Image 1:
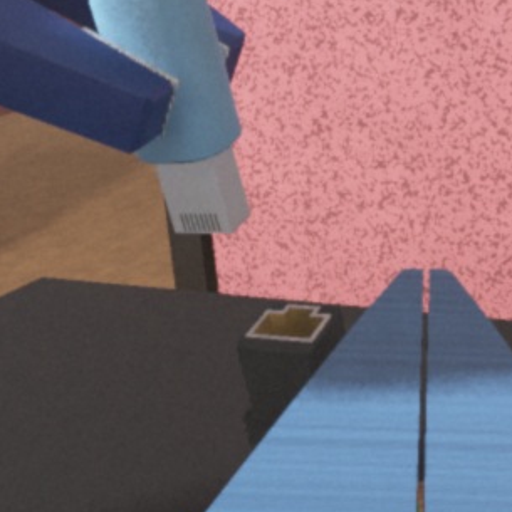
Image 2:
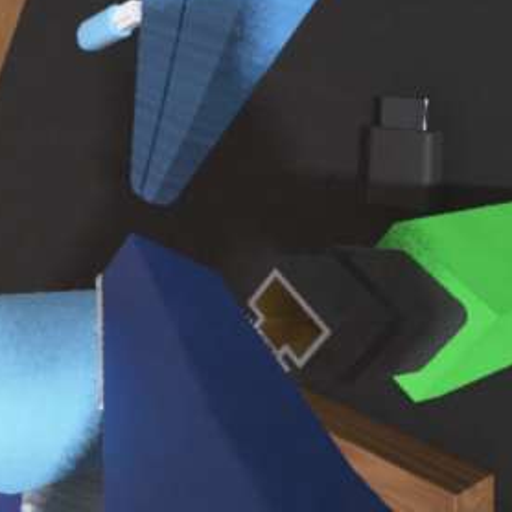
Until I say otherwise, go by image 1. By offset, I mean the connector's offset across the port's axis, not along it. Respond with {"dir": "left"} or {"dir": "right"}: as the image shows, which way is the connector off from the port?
{"dir": "left"}
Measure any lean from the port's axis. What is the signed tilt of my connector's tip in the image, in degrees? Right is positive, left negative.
1.6°
